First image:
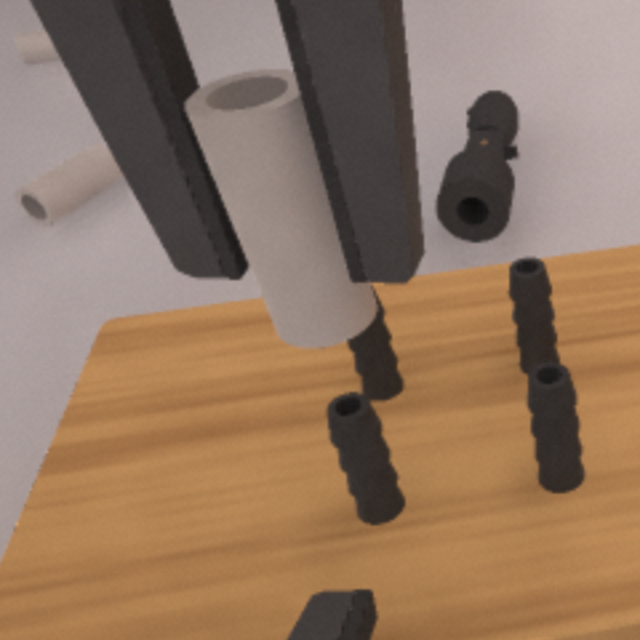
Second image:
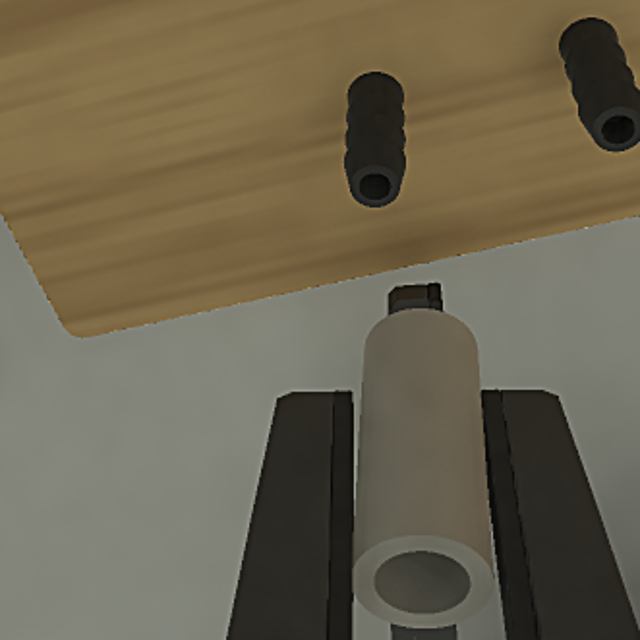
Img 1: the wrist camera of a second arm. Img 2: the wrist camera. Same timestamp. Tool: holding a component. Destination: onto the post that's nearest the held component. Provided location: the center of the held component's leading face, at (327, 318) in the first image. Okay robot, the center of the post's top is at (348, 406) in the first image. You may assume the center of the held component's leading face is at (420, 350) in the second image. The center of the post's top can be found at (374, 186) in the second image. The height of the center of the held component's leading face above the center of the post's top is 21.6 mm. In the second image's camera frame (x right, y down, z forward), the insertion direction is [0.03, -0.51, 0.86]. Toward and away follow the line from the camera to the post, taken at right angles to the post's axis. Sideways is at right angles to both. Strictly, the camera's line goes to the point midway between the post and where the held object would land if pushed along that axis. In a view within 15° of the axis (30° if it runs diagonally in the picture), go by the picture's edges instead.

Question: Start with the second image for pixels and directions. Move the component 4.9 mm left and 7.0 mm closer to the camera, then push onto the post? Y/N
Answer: Yes. It's already straight, so go ahead.
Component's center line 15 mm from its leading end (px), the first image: (290, 213)
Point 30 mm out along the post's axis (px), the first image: (289, 230)
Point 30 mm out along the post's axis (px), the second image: (373, 356)
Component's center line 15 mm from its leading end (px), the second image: (421, 456)
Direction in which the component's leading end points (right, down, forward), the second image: [0.05, -0.51, 0.86]
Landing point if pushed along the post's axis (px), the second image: (415, 232)
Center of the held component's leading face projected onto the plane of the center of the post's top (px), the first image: (367, 440)
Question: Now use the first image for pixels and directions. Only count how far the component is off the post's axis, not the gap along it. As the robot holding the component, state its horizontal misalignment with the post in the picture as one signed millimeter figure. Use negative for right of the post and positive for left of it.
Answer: -1.1 mm
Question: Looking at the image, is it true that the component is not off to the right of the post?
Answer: No
